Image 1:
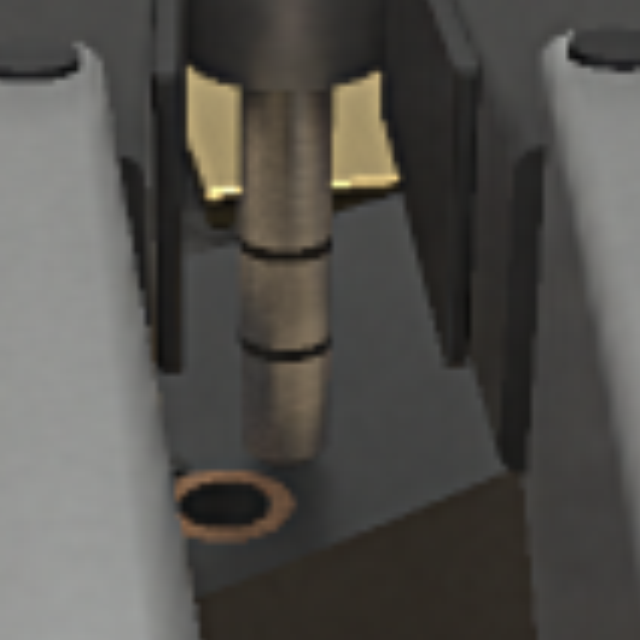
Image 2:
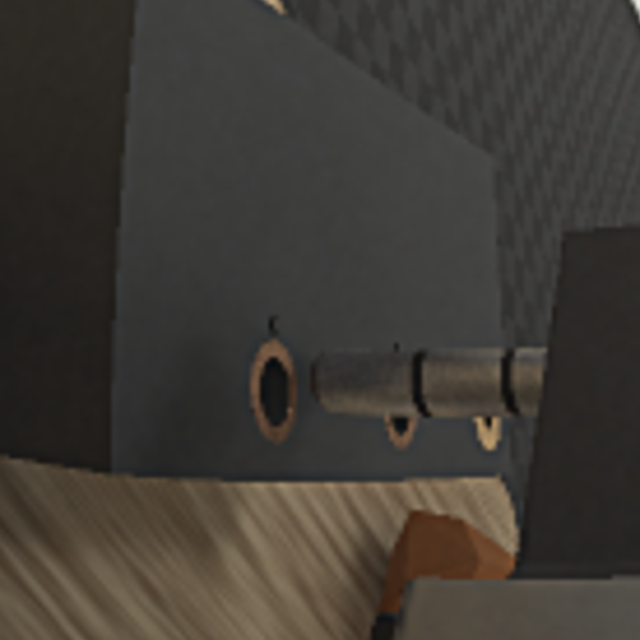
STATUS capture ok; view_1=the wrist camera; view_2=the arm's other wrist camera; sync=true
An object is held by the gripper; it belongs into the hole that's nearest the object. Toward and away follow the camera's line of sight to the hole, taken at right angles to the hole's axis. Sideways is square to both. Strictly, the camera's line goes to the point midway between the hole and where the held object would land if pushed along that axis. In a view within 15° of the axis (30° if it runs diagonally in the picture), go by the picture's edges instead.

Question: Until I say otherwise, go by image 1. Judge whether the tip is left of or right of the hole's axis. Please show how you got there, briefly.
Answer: Tip at (284, 451), hole at (224, 505)
Gap along the axis ≈ 1.4 mm
Pushed straight in, it lands at (284, 468)
Its miss has a component of 59.8 px right
Scale that way ≈ 14.17 px/mm
Offset = 59.8 / 14.17 = 4.2 mm
So: Right

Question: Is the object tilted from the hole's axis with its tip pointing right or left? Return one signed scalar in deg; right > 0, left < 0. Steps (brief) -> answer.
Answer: Tip at (284, 451)
30 mm back along its center line: (285, 57)
If it were straight, that would be at (285, 57)
The difference has a component of 0.0 px left
At about 15.17 px/mm, that's 0.0 / 15.17 = 0.0 mm
Its back end leans asin(0.0 / 30) = 0° that way
So: 0

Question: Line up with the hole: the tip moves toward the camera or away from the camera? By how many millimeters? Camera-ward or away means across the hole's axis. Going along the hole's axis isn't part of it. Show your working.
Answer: Image 1: tip at (284, 451), hole at (224, 505)
Image 2: tip at (319, 380), hole at (274, 391)
Let g be the gap along the axis, d the offset away from image 1's camera, and s the offset to the right in image 1
s ≈ 4.2 mm
In image 1 it looks 3.8 mm out along the axis: 0.85 g + 0.53 d - 0.01 s = 3.8
In image 2 it looks -1.4 mm across the axis (down is positive): -0.79 d + 0.61 s = -1.4
Solving: g = 1.4 mm, d = 5.0 mm
So: Toward, 5.0 mm

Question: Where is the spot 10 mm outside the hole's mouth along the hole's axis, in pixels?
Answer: (223, 380)

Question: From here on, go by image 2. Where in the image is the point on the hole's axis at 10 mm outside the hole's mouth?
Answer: (392, 396)

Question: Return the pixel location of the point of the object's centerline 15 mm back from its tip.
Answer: (492, 382)

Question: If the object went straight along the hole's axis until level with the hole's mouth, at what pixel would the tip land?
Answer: (304, 379)

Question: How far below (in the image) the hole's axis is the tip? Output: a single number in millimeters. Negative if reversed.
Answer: -1.3

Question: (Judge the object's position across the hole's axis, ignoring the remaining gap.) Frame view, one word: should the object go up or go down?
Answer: down
